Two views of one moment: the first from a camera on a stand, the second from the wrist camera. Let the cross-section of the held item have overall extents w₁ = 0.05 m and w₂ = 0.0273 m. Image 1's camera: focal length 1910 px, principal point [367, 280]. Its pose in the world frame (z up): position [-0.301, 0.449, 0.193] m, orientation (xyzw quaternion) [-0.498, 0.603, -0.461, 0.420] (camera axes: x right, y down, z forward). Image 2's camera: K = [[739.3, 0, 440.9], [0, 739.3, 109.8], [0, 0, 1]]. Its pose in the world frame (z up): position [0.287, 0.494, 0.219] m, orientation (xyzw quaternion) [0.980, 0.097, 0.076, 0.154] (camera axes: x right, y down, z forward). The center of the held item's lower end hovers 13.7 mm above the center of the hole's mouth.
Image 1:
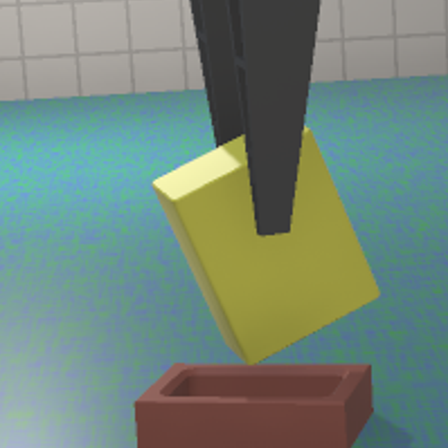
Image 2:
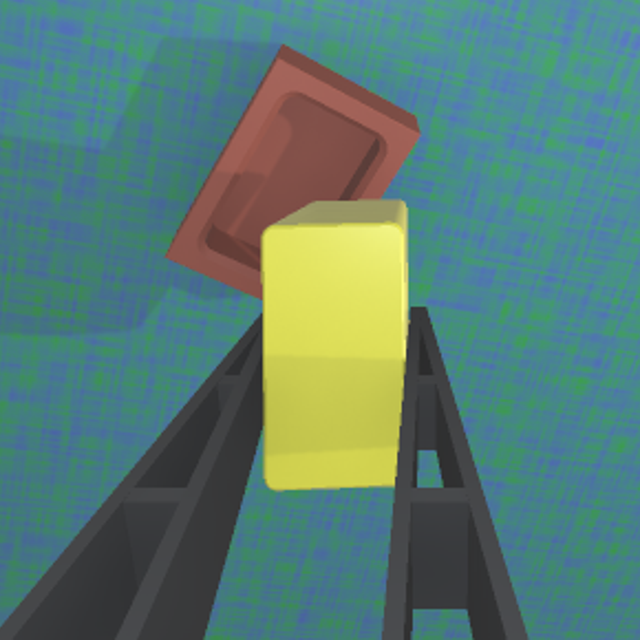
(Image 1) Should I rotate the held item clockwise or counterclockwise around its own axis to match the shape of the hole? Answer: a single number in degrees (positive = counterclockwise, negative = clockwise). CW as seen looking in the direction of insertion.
-31.3
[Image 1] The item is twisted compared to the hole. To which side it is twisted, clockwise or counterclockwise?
Counterclockwise
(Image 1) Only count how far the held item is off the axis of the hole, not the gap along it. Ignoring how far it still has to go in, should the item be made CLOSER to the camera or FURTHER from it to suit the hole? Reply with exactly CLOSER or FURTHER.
CLOSER
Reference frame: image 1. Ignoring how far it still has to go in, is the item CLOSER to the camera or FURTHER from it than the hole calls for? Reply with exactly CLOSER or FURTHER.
FURTHER
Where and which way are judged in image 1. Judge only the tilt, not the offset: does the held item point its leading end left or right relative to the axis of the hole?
right
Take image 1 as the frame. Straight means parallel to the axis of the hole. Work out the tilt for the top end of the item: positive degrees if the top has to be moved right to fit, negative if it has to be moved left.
+18.9°
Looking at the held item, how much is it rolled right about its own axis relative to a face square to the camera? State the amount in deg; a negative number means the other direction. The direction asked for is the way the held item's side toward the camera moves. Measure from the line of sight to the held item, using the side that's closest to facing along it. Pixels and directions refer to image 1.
11.2
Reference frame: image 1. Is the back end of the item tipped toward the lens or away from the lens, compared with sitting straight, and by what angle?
Toward the lens, 11.1°
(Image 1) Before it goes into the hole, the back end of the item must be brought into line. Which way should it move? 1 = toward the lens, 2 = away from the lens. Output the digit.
2
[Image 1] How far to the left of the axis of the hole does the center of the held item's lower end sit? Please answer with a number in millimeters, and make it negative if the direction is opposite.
-16.6
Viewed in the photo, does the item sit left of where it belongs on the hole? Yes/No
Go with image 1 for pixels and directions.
No
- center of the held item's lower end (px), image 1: [302, 319]
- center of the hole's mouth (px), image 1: [255, 382]
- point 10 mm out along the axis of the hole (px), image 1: [253, 352]
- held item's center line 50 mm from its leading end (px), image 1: [245, 190]
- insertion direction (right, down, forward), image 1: [0.05, 0.97, 0.22]
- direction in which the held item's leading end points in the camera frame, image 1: [0.36, 0.84, 0.40]
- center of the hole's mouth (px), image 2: [291, 197]
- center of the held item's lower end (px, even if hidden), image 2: [358, 291]
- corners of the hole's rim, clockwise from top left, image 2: [288, 93], [385, 144], [294, 291], [199, 248]
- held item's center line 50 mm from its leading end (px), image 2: [340, 338]
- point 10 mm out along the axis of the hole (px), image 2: [289, 213]
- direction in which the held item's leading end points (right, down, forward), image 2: [-0.04, 0.05, 1.00]
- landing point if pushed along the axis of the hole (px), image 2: [358, 265]
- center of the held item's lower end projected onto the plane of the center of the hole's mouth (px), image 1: [305, 359]
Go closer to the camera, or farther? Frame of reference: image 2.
Closer.
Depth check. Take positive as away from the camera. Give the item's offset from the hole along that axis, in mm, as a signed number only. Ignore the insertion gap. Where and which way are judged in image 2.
+21.2
